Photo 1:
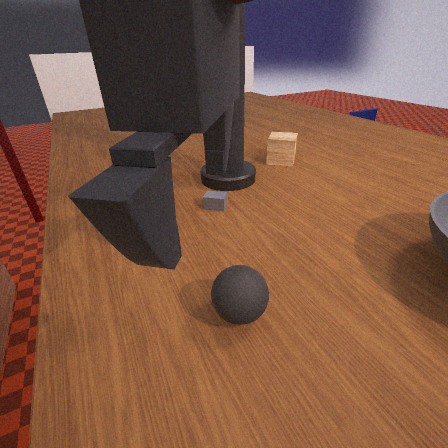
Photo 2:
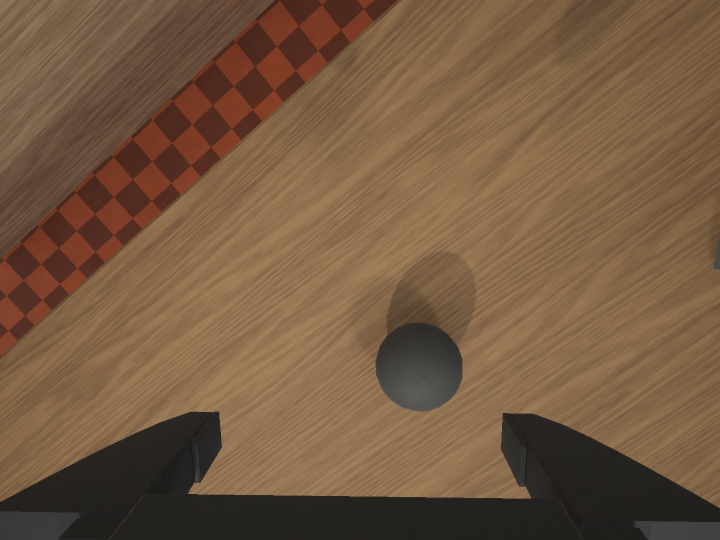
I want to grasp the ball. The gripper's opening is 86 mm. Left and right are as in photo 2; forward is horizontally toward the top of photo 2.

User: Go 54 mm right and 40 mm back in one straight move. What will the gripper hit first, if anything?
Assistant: Nothing
